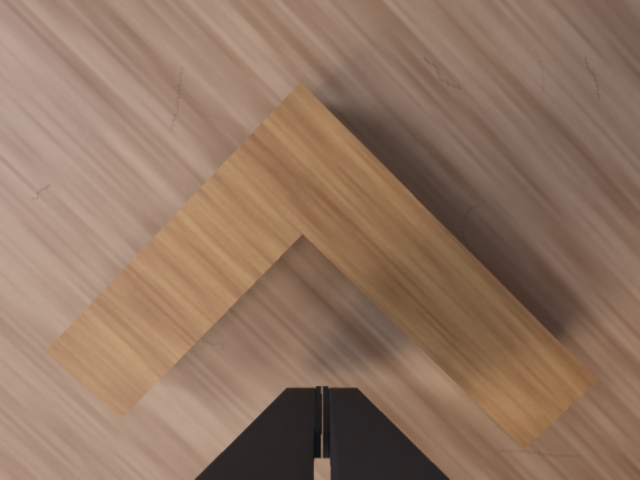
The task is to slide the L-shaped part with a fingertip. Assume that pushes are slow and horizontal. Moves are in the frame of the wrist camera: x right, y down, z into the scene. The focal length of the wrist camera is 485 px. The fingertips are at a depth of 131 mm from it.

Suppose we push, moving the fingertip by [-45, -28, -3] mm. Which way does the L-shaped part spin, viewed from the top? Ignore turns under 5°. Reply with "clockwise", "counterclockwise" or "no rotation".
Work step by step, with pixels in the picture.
The push goes from [322, 396] to [149, 295].
In the picture, it goes mostly left.
The center of mass is at [321, 272].
The push's line passes below the center of mass.
Pushing left, below the center of mass, turns it clockwise.
Answer: clockwise

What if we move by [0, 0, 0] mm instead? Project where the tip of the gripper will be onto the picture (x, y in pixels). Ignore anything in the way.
[322, 398]
